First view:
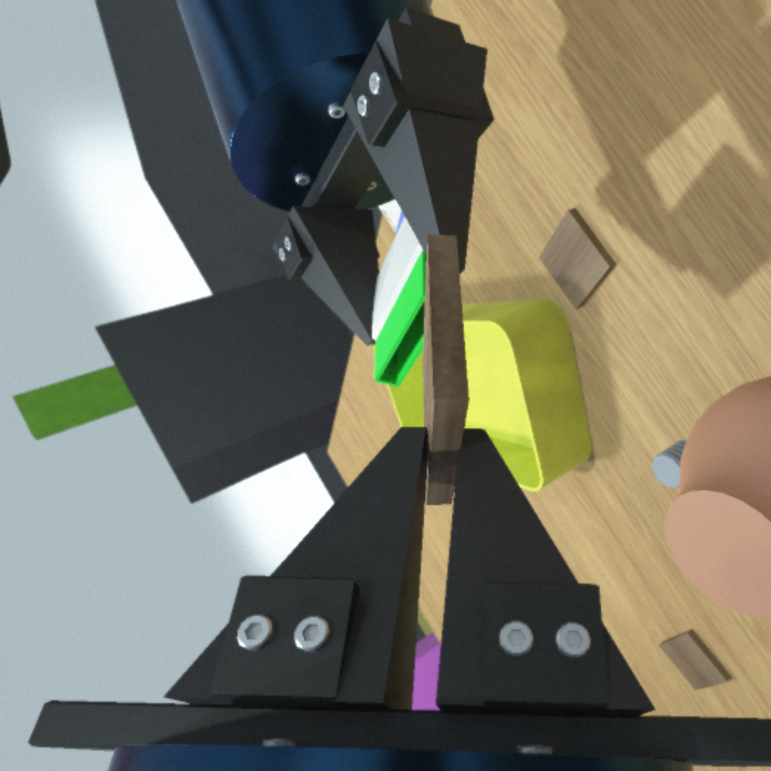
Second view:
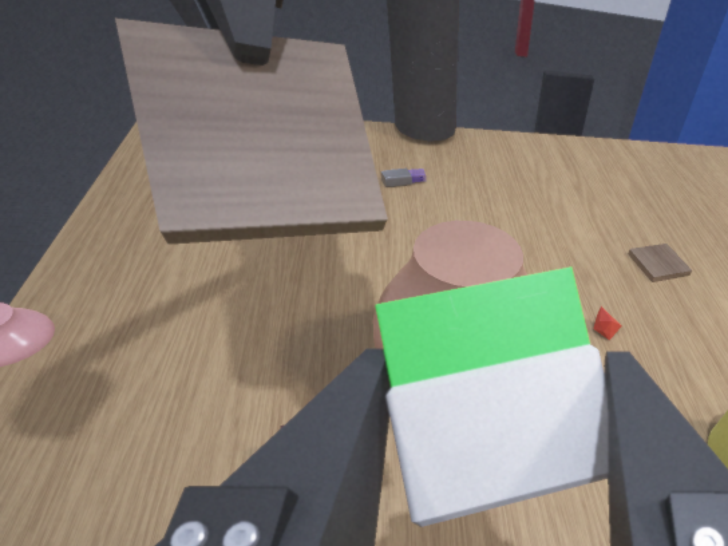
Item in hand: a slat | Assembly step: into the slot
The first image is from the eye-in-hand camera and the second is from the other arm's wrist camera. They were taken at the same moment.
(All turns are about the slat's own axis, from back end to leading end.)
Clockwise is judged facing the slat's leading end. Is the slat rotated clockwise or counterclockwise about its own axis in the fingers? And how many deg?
counterclockwise, 7.2 degrees
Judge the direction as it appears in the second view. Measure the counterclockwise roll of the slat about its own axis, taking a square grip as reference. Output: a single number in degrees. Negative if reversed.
7.2
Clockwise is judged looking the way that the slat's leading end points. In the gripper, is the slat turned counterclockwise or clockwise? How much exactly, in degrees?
clockwise, 7.2 degrees
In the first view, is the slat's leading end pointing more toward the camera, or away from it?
away
